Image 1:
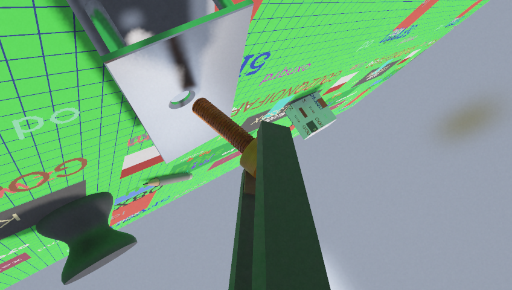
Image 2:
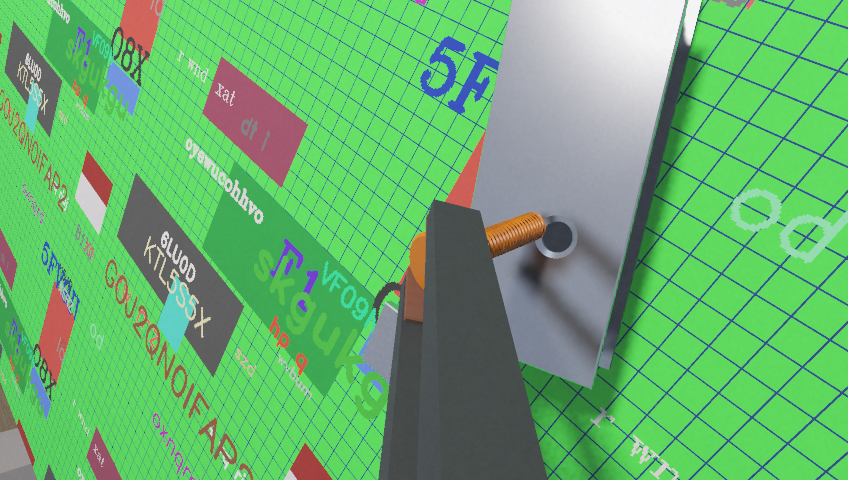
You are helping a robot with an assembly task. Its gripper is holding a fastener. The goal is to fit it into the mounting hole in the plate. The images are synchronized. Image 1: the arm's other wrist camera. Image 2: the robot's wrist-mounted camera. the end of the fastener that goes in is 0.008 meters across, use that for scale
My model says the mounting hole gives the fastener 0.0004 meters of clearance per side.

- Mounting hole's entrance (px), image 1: (182, 100)
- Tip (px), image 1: (199, 105)
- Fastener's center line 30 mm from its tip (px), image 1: (250, 147)
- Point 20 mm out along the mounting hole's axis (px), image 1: (207, 140)
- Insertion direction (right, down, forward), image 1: [-0.55, -0.83, 0.14]
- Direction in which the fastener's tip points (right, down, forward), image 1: [-0.73, -0.59, 0.35]
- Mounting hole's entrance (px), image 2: (555, 236)
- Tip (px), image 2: (534, 225)
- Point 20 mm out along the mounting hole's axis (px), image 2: (529, 236)
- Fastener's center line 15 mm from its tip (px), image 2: (500, 238)
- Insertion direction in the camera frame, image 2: [0.55, -0.01, 0.84]
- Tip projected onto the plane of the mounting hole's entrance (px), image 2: (539, 226)
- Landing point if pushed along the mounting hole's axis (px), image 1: (193, 96)
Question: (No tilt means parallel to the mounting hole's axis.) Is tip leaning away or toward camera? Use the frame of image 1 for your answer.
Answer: away
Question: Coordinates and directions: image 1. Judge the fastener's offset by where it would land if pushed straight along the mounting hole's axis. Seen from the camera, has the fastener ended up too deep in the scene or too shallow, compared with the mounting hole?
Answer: Too deep
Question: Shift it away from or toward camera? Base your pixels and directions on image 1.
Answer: Toward
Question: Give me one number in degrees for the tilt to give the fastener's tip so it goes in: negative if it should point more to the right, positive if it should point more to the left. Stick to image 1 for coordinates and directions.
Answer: -15°
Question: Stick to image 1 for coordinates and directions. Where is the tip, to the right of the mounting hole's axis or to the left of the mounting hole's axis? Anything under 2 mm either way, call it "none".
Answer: Right
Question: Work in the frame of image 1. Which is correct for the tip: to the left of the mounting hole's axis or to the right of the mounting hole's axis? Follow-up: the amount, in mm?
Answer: Right, 4.7 mm
